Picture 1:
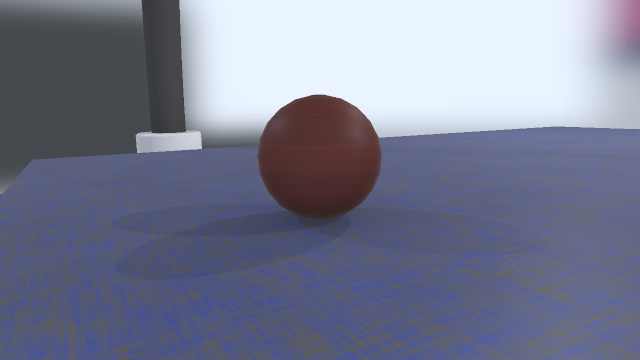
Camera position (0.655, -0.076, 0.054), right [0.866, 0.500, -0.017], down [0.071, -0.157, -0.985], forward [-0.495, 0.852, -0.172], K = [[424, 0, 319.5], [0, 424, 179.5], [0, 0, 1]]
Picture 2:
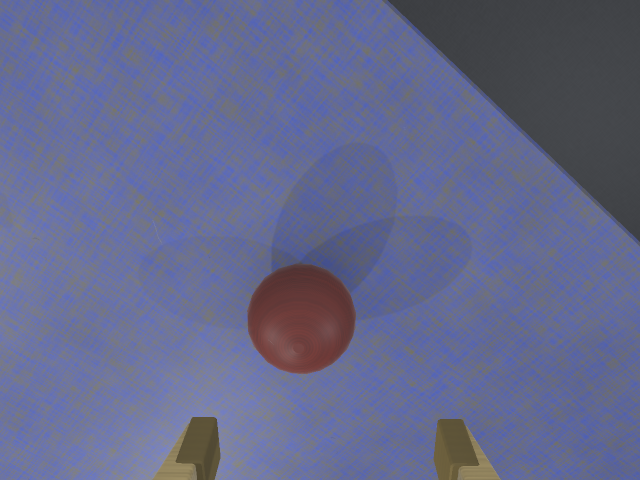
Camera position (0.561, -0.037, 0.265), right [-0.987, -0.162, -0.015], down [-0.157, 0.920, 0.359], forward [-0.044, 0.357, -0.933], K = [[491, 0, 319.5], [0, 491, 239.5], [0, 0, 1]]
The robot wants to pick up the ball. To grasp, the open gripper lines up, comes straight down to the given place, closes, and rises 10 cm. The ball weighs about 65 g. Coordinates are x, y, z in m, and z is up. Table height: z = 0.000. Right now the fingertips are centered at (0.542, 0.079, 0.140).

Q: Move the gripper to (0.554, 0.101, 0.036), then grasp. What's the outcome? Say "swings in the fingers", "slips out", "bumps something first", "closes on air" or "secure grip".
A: secure grip
